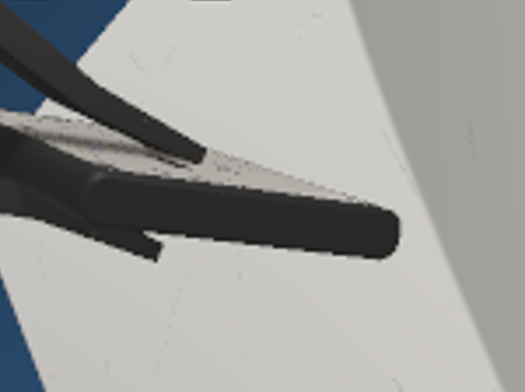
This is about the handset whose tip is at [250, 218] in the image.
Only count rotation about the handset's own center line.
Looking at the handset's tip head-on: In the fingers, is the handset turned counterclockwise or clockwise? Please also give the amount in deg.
counterclockwise, 16 degrees
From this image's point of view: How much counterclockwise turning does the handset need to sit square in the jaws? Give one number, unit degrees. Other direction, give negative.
-16
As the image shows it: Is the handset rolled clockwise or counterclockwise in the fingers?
counterclockwise
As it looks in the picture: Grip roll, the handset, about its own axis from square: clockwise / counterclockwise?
counterclockwise
